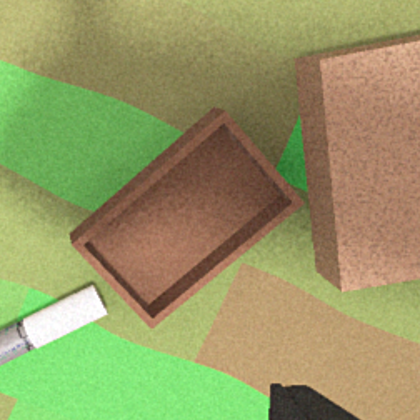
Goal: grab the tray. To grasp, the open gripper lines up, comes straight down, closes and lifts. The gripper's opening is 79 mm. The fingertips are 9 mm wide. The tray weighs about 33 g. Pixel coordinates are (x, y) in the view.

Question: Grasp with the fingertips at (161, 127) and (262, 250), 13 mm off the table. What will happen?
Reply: It's held firmly, and lifts cleanly.
